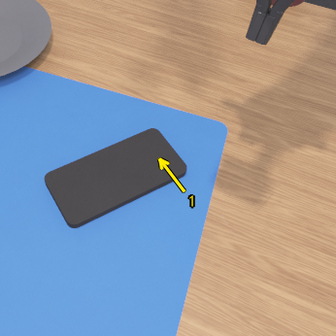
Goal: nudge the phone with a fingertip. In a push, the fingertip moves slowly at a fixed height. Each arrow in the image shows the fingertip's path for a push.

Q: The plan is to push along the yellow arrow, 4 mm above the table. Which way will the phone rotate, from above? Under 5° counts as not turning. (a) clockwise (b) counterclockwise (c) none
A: b
